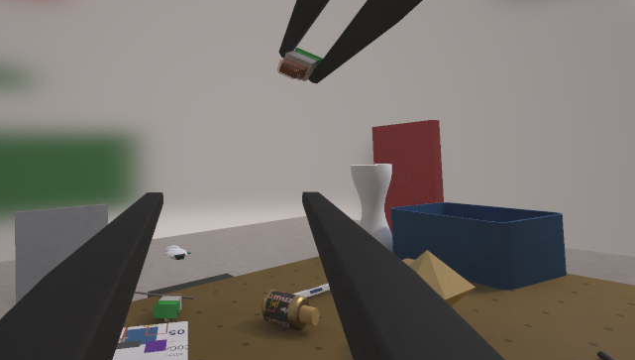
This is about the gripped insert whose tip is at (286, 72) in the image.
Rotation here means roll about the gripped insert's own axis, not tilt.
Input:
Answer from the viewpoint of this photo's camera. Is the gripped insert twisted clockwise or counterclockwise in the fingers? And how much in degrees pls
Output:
Counterclockwise, 16.5°
